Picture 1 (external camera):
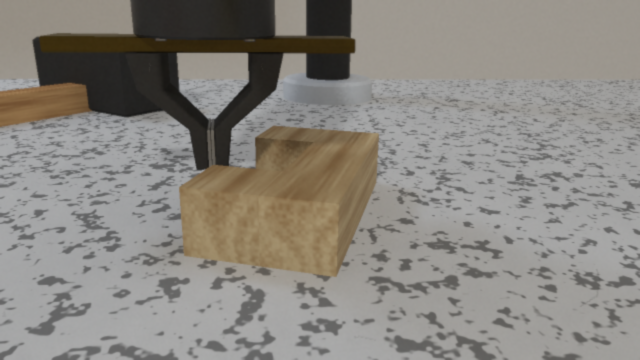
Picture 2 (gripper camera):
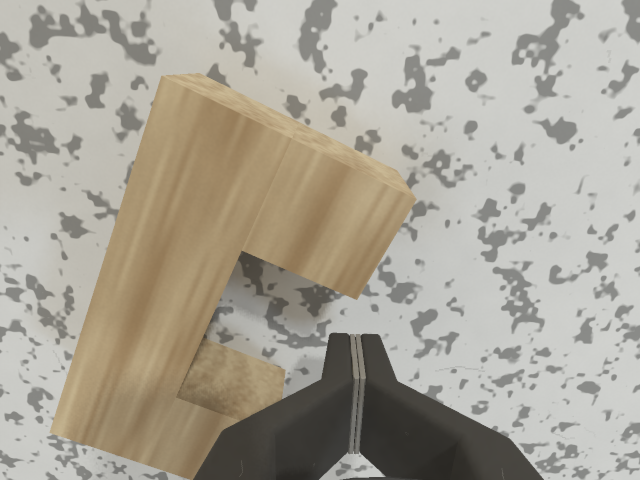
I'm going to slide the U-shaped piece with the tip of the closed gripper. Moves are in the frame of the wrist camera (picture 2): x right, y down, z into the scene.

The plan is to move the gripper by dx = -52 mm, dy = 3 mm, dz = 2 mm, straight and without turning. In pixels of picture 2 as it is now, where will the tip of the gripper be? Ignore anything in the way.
(163, 377)

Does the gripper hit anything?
Yes

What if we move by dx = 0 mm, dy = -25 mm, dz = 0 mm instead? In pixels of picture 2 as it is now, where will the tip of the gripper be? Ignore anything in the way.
(352, 275)

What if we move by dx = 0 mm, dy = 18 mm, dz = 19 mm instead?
(347, 407)

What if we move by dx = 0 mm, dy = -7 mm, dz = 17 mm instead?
(348, 329)

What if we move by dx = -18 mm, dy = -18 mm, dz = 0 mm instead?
(286, 303)

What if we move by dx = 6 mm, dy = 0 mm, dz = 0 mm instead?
(374, 369)

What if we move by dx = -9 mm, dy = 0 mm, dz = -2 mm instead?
(320, 370)
